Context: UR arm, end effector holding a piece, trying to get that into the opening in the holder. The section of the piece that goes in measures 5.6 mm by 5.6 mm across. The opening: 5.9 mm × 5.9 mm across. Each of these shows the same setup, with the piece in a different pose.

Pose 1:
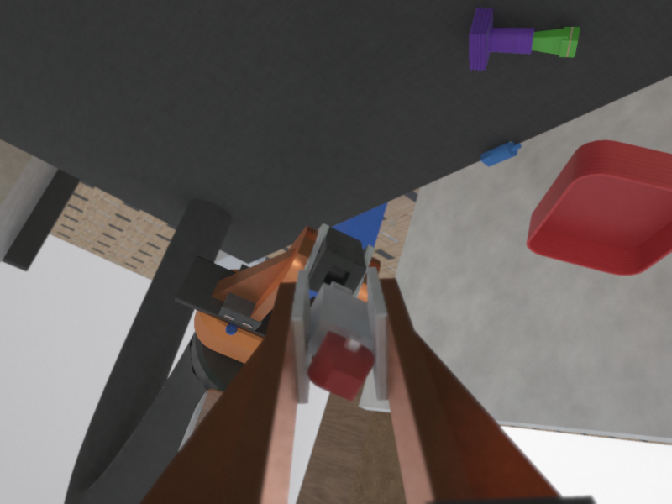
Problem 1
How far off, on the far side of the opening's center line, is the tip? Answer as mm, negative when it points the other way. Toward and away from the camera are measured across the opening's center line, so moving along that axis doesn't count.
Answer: -0.1
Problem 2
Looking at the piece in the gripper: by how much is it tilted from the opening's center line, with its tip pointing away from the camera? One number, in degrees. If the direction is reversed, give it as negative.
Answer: 0
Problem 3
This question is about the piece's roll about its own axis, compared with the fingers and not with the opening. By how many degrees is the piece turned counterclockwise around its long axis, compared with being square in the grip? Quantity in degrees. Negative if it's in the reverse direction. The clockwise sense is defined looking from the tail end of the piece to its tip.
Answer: -29

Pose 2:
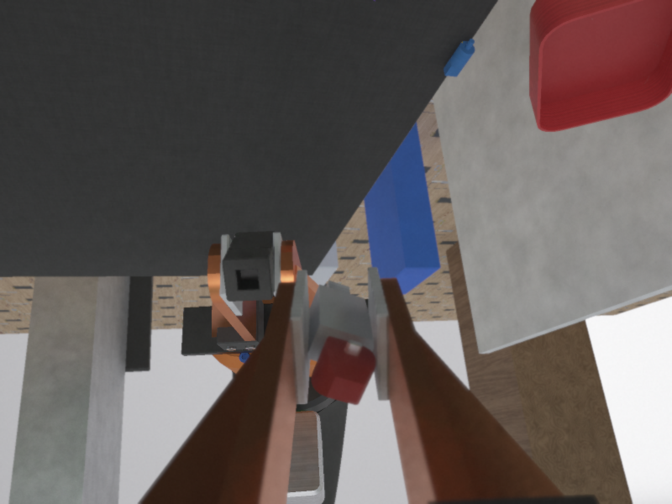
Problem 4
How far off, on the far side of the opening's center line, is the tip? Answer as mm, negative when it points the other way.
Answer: -5.0
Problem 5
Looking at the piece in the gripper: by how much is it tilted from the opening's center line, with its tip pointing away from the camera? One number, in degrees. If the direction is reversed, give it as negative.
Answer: -1
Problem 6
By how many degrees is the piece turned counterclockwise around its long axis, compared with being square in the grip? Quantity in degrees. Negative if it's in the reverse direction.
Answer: -23

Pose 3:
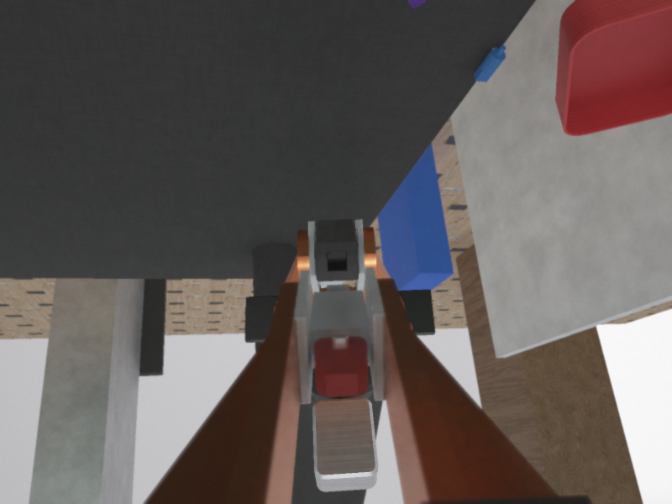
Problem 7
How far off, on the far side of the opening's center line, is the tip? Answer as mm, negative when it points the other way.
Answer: 0.0
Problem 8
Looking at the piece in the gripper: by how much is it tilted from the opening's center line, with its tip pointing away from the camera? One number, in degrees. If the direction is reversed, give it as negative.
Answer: 0
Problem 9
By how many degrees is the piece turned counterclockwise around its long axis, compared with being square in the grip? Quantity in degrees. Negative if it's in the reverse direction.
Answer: 0

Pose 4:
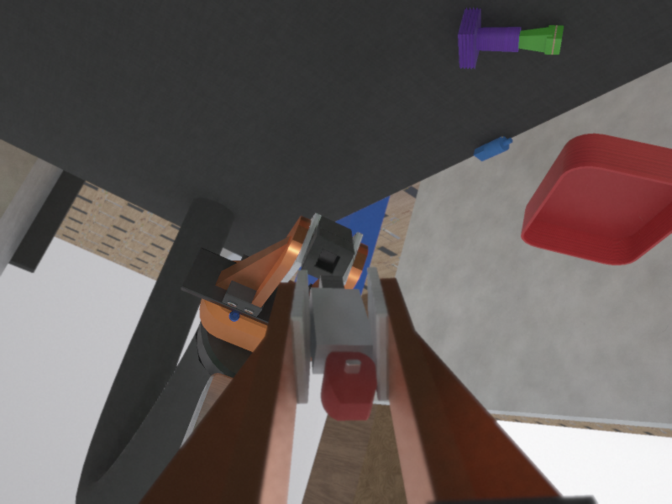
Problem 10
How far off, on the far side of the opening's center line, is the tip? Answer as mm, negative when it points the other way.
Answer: -3.9
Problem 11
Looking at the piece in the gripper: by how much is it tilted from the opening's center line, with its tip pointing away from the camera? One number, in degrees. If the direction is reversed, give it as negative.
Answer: -14
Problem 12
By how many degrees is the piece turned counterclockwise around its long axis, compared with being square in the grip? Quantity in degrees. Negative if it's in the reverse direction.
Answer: -10

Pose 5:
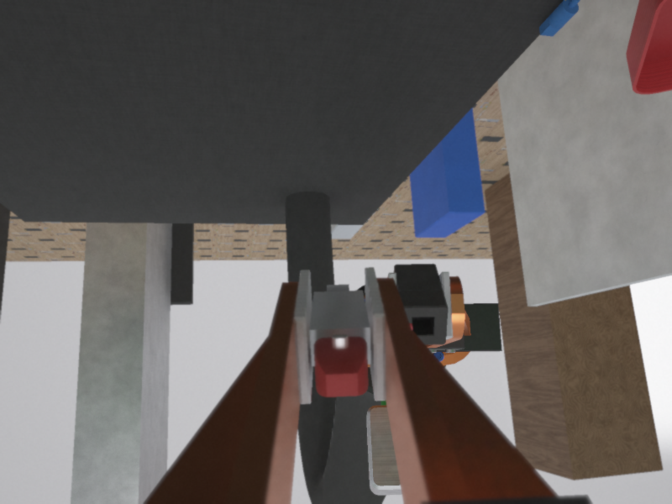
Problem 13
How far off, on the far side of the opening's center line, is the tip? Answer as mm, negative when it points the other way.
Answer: -14.4
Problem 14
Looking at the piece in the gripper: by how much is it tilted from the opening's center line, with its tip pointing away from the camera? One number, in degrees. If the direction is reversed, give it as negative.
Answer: 8
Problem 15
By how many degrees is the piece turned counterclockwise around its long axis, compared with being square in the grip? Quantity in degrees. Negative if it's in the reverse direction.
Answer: 0

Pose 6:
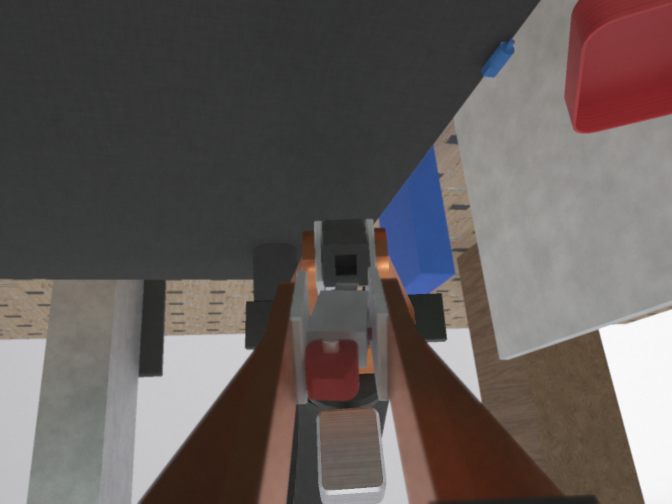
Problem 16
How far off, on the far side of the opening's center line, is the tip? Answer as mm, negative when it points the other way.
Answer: 3.2
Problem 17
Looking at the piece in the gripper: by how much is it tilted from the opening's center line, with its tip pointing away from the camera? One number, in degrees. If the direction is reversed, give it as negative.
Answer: -2
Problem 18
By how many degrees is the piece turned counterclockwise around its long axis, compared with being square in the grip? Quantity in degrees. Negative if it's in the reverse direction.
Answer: 0

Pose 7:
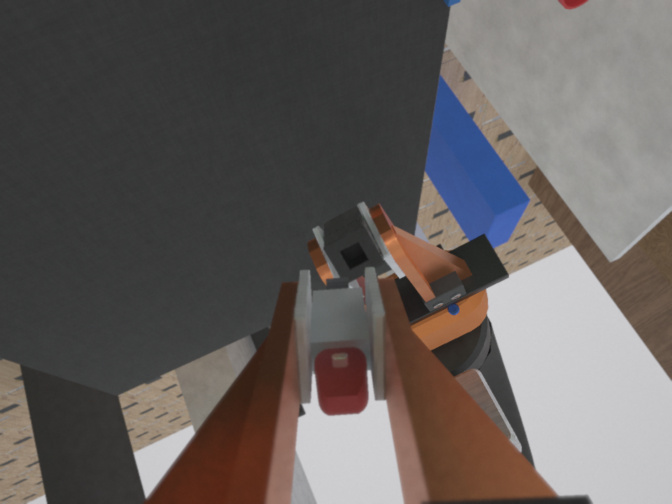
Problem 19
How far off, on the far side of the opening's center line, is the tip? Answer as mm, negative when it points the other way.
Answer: 3.5
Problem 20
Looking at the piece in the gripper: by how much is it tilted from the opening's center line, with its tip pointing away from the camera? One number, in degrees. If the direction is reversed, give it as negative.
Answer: -10
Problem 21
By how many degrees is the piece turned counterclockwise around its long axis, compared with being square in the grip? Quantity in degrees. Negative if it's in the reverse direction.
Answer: 2

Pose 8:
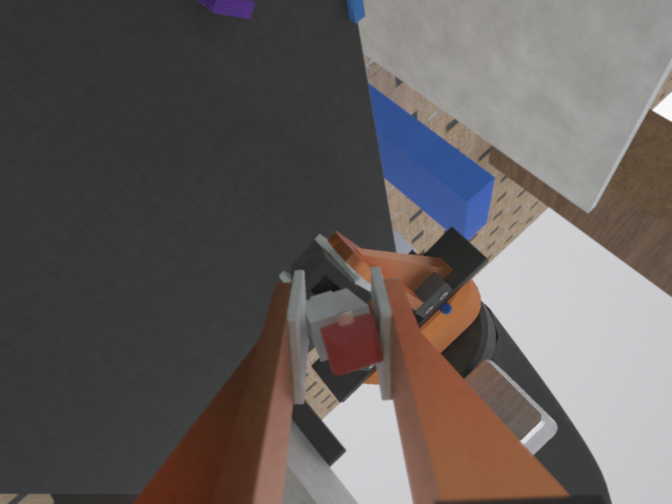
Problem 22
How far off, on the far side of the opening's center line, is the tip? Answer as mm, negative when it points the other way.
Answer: 0.7
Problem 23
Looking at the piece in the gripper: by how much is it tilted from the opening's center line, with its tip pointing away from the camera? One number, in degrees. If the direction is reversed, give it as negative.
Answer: 6
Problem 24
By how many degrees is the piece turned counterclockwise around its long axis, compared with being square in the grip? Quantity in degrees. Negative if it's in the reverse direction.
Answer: 13
